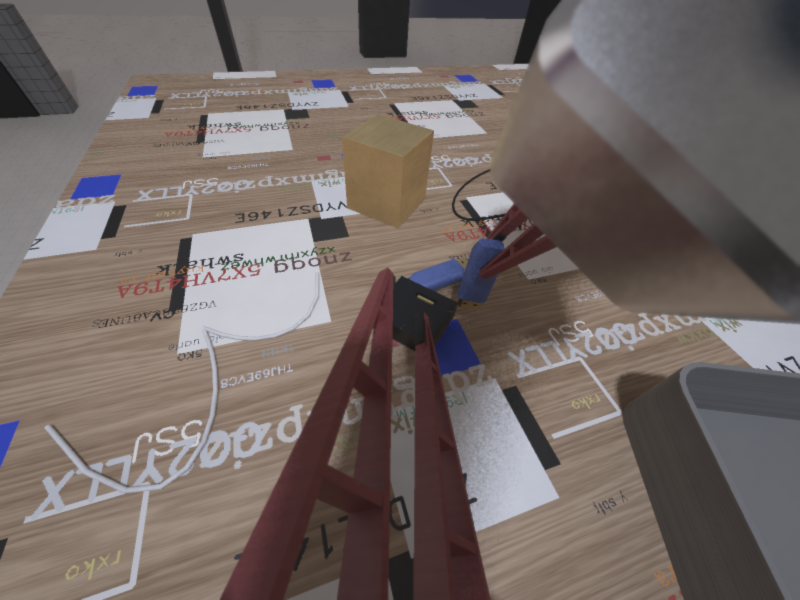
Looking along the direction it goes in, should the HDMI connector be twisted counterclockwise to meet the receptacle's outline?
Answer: No.
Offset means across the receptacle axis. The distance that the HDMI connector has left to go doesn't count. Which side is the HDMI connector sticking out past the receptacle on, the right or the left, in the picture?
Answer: right
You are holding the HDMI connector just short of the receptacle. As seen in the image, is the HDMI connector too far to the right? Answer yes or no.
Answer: Yes
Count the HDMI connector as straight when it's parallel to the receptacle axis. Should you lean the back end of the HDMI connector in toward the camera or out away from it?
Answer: toward
